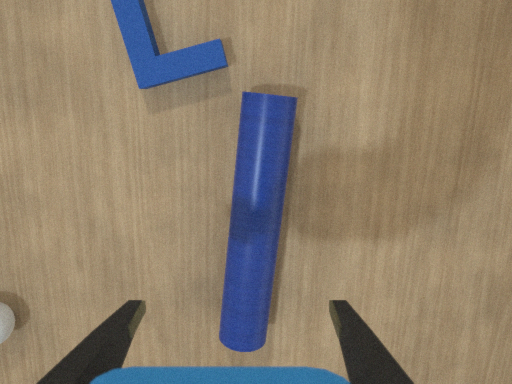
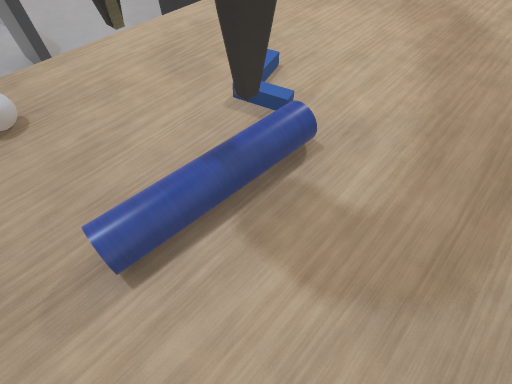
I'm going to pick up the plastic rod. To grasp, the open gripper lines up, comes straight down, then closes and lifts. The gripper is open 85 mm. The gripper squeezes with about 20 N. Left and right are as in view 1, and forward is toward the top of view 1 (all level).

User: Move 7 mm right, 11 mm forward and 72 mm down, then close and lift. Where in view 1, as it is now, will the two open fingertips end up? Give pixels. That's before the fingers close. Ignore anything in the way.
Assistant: (187, 231) and (320, 230)

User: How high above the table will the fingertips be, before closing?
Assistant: 33 mm

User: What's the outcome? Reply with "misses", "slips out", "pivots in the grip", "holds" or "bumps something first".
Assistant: slips out

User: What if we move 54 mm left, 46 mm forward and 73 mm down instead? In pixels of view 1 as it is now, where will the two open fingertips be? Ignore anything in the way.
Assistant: (87, 176) and (224, 176)

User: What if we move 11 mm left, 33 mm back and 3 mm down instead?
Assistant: (130, 362) and (302, 362)

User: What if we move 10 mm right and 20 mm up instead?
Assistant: (157, 330) and (362, 330)

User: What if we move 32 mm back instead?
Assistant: (150, 364) and (325, 364)
